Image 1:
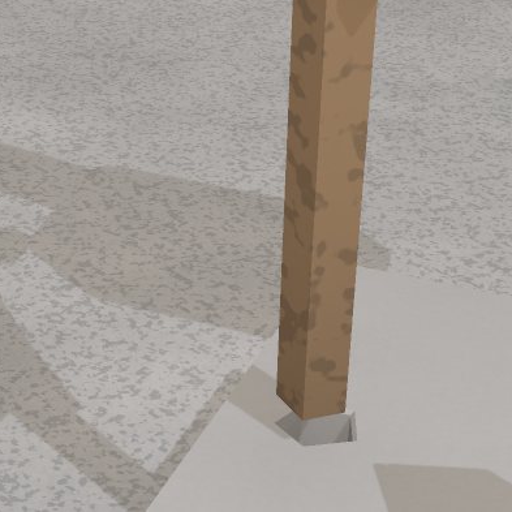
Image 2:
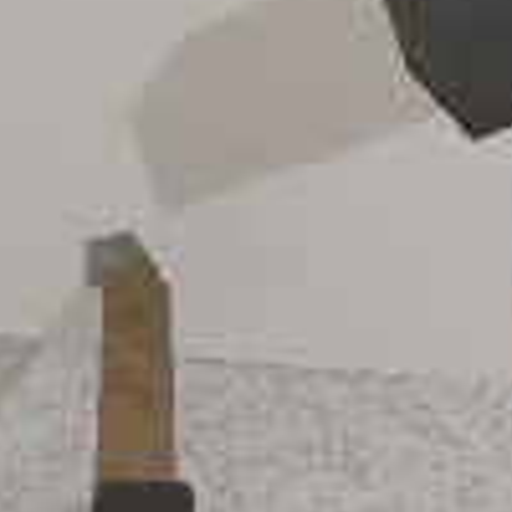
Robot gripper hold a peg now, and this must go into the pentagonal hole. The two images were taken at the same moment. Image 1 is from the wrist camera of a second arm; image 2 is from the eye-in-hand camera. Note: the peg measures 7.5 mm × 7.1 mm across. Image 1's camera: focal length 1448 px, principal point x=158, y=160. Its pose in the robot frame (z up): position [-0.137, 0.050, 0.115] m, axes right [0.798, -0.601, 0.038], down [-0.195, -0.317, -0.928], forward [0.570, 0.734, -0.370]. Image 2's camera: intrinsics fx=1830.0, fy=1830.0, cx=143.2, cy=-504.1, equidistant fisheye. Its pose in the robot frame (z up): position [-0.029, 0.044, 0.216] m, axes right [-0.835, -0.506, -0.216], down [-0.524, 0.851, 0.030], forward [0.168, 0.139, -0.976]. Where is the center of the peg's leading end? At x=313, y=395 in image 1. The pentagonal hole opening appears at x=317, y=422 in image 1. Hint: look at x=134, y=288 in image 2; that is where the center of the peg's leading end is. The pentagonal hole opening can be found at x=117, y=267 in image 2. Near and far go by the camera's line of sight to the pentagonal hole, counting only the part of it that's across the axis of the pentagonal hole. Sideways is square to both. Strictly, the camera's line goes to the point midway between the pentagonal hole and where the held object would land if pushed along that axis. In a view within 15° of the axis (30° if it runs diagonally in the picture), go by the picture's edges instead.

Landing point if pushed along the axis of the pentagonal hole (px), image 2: x=144, y=269
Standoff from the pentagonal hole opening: 5 mm
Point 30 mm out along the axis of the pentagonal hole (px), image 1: x=340, y=166
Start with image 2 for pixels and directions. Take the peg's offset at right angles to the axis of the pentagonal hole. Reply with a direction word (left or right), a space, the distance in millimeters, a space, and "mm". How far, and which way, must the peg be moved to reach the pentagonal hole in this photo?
left 3 mm
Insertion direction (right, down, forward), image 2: [0.22, -0.03, 0.98]
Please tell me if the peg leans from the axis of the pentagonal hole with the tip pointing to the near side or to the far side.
Far side
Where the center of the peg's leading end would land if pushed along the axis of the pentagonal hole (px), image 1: x=310, y=436
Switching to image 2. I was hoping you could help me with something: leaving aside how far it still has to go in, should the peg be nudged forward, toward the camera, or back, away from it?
back
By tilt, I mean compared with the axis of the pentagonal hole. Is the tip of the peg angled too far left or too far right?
Too far left
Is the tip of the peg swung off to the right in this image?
No.
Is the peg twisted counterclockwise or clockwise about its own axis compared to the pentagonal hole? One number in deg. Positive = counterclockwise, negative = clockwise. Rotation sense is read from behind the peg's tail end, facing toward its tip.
1
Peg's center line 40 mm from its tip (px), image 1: x=333, y=67
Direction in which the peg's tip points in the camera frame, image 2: [0.00, 0.00, 1.00]
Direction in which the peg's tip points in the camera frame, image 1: [0.01, 0.83, 0.56]
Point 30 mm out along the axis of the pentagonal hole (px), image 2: x=46, y=393
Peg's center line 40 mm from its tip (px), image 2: x=132, y=468
